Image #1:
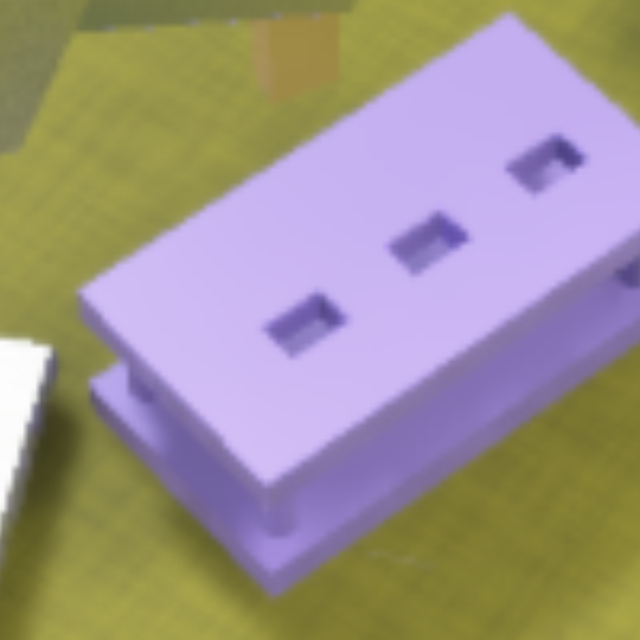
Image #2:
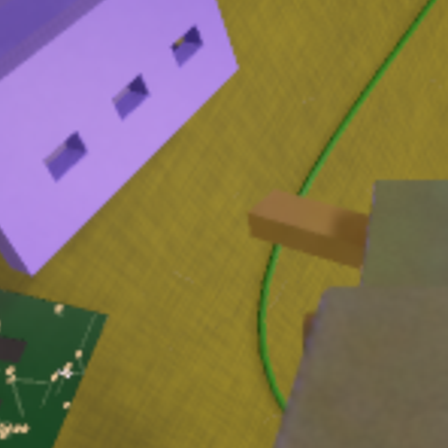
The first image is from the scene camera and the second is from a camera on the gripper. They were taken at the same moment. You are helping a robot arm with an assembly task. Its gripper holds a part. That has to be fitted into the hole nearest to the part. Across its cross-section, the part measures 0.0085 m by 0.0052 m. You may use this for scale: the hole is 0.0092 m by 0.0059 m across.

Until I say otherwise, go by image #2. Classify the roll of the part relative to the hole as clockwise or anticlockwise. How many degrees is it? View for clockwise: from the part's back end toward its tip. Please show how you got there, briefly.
Across its tip, its midline runs from x=261, y=200 to x=264, y=224
Matched to the hole, that would run from x=259, y=202 to x=266, y=222
So it's rolled about 14° clockwise
=> Clockwise, 14°
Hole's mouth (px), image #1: x=305, y=323
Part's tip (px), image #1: x=296, y=77
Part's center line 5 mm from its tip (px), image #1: x=295, y=49
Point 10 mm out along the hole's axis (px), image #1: x=303, y=275
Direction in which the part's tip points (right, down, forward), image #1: [0.00, 0.62, 0.79]
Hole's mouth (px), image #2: x=66, y=156
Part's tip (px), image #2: x=262, y=212
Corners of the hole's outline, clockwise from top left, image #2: x=44, y=160, x=77, y=131, x=88, y=152, x=56, y=182
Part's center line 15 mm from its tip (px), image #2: x=332, y=232
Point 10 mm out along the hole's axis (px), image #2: x=104, y=167
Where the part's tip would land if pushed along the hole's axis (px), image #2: x=67, y=155
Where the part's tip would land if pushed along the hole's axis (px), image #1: x=307, y=322
